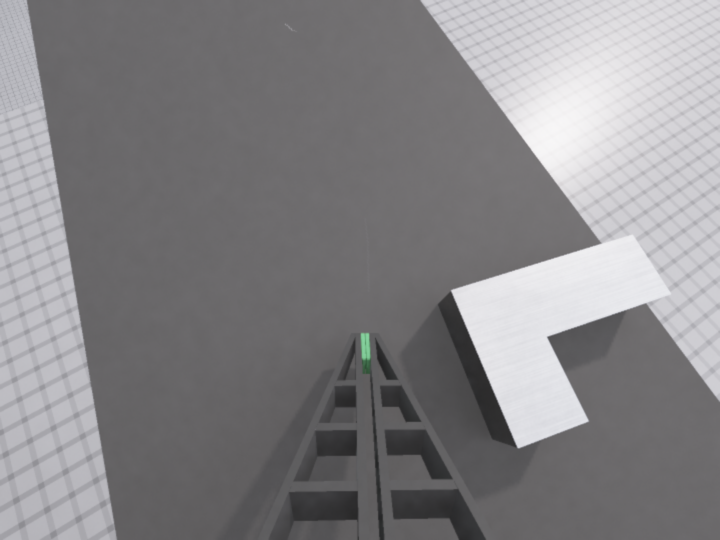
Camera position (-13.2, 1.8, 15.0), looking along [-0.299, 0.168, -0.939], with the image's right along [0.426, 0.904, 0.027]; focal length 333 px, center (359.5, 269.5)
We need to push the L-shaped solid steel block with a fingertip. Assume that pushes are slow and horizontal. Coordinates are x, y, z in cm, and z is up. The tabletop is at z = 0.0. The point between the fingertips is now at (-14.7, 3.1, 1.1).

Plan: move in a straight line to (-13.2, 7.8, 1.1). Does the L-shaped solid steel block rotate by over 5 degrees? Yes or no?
No
